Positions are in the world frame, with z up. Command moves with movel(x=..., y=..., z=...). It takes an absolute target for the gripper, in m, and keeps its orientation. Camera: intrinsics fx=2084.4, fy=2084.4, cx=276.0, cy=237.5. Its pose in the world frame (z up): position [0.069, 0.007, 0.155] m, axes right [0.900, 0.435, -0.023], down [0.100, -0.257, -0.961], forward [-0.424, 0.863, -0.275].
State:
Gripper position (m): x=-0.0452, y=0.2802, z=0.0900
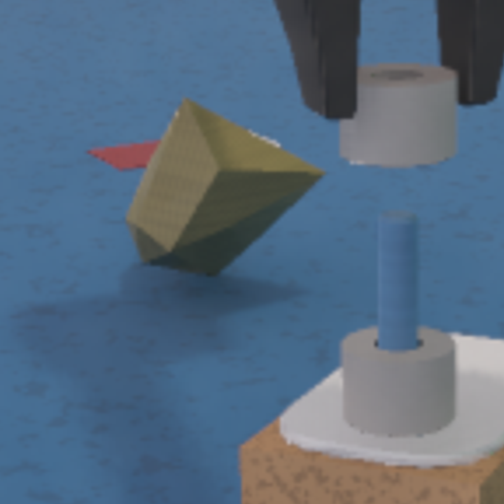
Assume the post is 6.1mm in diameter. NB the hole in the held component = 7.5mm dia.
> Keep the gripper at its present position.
movel(x=-0.0452, y=0.2802, z=0.0900)
